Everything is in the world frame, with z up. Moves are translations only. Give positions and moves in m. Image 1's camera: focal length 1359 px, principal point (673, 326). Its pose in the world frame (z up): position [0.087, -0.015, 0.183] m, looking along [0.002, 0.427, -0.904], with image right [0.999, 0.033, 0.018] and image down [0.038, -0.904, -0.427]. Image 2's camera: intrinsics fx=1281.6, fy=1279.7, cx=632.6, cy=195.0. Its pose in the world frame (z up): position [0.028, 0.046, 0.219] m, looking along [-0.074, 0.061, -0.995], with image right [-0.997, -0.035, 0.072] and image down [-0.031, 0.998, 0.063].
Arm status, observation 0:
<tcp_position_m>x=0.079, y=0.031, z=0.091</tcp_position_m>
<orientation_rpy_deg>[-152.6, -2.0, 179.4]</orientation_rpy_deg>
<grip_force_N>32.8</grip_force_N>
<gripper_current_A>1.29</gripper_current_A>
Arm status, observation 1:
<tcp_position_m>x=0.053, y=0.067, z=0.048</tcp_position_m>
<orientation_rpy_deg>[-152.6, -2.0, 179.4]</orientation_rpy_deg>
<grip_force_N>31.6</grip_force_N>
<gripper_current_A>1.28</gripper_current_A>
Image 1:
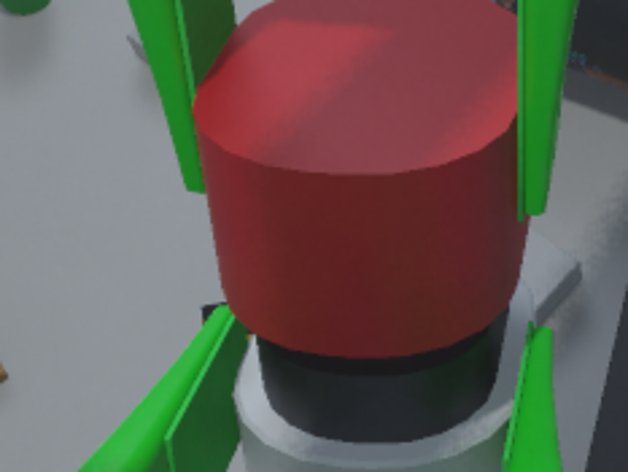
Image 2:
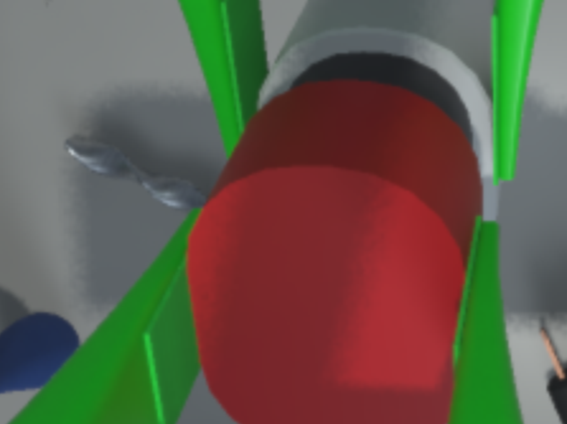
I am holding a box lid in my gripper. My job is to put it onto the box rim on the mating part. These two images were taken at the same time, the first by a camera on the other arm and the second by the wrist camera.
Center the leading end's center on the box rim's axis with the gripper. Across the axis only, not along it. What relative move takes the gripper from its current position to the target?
x=0.000, y=0.000, z=0.000
